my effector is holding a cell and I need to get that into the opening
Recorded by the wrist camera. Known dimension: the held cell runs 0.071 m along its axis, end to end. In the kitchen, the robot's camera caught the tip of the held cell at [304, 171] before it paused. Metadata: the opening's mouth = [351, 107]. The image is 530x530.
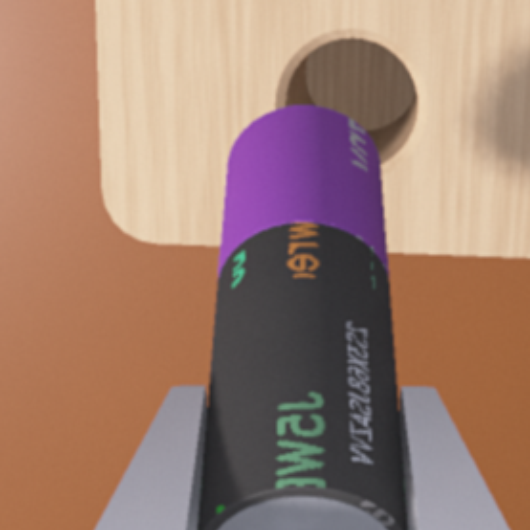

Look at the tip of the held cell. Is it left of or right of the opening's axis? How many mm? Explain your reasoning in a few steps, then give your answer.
Leading end at [304, 171], opening at [351, 107]
Gap along the axis ≈ 41.3 mm
Pushed straight in, it lands at [325, 121]
Its miss has a component of 25.6 px left
Scale that way ≈ 6.1 px/mm
Offset = 25.6 / 6.1 = 4.2 mm
So: left, 4.2 mm

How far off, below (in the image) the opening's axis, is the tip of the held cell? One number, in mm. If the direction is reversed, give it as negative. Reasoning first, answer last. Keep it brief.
Leading end at [304, 171], opening at [351, 107]
Gap along the axis ≈ 41.3 mm
Pushed straight in, it lands at [325, 121]
Its miss has a component of 14.4 px down in the image
Scale that way ≈ 6.12 px/mm
Offset = 14.4 / 6.12 = 2.4 mm
So: 2.4

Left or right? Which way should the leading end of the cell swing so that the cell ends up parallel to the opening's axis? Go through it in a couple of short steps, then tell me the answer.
Leading end at [304, 171]
50 mm back along its center line: [303, 423]
If it were straight, that would be at [262, 269]
The difference has a component of 35.5 px right
At about 9.49 px/mm, that's 35.5 / 9.49 = 3.7 mm
Its tail end leans asin(3.7 / 50) = 4° that way, so its leading end points left
So: right

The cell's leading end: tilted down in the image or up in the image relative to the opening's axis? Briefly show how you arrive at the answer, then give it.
Leading end at [304, 171]
50 mm back along its center line: [303, 423]
If it were straight, that would be at [262, 269]
The difference has a component of 164.3 px down in the image
At about 9.03 px/mm, that's 164.3 / 9.03 = 18.2 mm
Its tail end leans asin(18.2 / 50) = 21° that way, so its leading end points up in the image
So: up

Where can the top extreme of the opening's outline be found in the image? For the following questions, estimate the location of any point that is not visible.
[351, 38]

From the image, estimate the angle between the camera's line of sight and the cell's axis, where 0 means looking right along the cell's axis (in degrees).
33°

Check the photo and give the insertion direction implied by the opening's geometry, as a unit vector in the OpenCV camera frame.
[0.06, -0.32, 0.94]

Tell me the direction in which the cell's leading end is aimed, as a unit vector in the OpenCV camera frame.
[-0.02, -0.65, 0.76]

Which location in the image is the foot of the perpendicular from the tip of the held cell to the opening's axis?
[334, 154]

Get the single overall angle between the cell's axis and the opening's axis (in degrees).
22°
